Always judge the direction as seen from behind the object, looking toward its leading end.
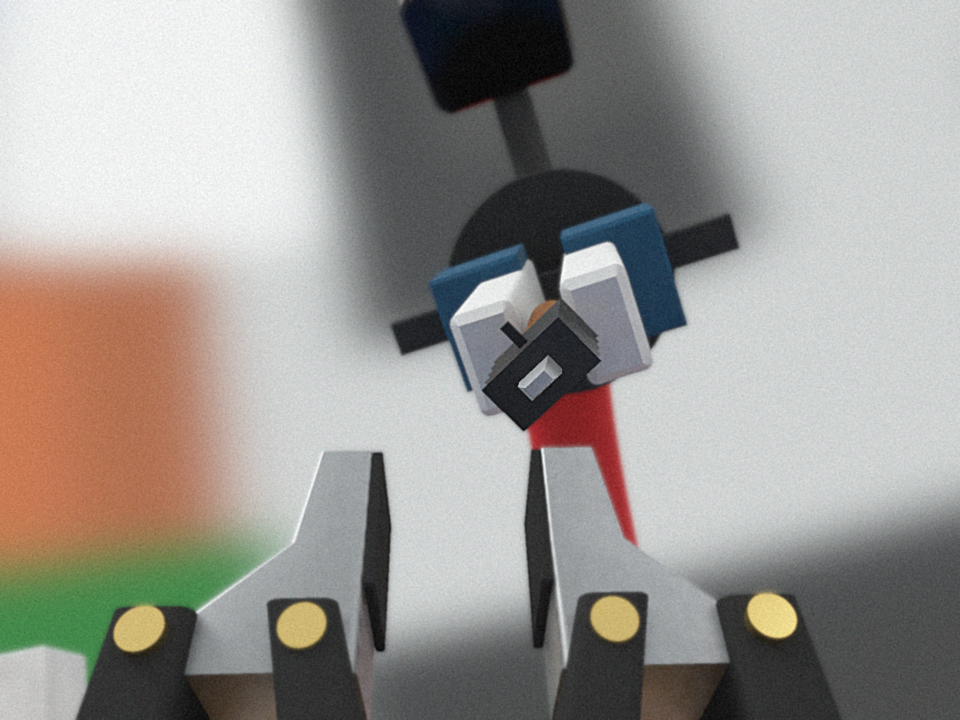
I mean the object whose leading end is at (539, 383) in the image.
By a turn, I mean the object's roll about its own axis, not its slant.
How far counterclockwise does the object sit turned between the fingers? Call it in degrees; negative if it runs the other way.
-26
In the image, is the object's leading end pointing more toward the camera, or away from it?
toward
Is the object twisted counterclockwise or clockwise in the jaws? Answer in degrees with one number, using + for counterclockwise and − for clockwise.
-26
